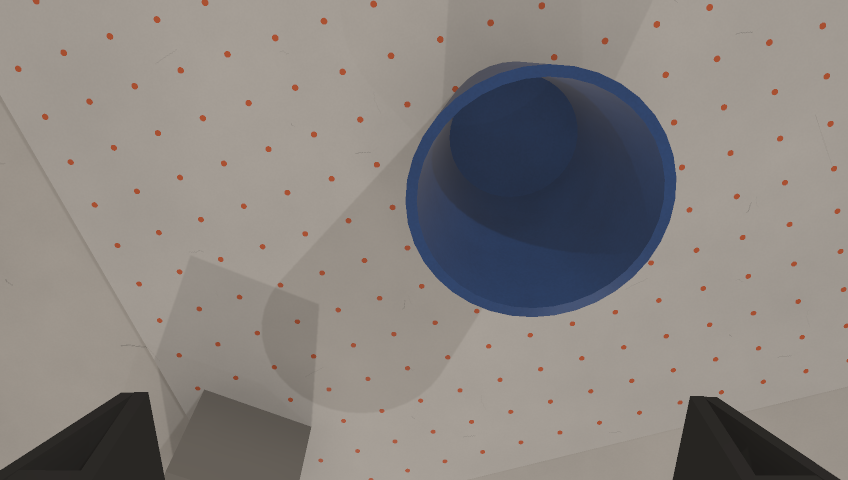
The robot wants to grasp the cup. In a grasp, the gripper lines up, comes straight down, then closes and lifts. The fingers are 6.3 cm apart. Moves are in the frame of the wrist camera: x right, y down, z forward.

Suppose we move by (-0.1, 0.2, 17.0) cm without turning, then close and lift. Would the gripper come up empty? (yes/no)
yes

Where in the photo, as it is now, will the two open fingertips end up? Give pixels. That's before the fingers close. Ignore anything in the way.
(334, 314) and (505, 315)
